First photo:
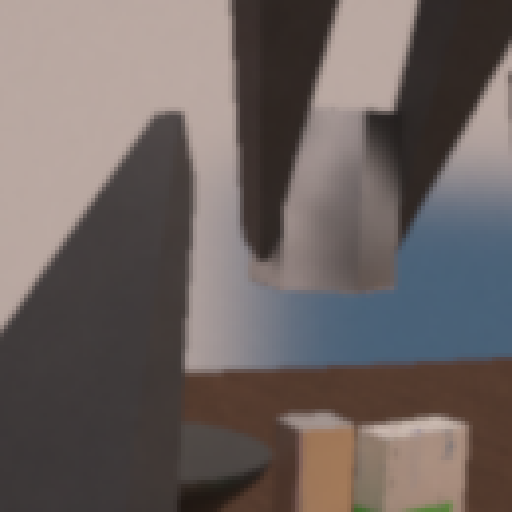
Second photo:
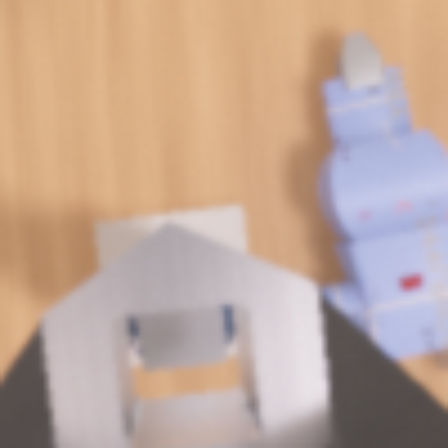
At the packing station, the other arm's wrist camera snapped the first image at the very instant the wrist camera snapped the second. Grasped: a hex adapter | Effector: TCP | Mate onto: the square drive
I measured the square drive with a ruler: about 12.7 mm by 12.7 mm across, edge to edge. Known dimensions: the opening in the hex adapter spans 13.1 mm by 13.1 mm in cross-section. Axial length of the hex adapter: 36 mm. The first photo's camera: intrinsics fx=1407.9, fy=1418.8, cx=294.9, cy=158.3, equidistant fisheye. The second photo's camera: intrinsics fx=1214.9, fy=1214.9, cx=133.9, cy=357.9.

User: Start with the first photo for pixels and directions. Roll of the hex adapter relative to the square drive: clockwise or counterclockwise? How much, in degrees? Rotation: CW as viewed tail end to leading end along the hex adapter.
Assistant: 0.0°
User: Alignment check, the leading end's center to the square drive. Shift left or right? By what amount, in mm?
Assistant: 0.0 mm
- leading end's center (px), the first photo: (321, 283)
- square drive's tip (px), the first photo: (315, 421)
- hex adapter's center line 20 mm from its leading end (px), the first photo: (325, 185)
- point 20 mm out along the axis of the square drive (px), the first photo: (319, 325)
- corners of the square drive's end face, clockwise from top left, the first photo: (274, 416), (328, 412), (357, 425), (302, 430)
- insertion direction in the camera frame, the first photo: [-0.04, 1.00, 0.04]
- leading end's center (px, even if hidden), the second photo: (182, 343)
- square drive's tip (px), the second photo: (180, 324)
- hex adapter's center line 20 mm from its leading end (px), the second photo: (184, 360)
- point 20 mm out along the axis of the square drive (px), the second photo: (182, 336)
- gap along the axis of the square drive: 28.6 mm
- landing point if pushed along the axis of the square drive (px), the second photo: (180, 324)
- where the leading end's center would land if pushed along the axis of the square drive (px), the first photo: (315, 421)
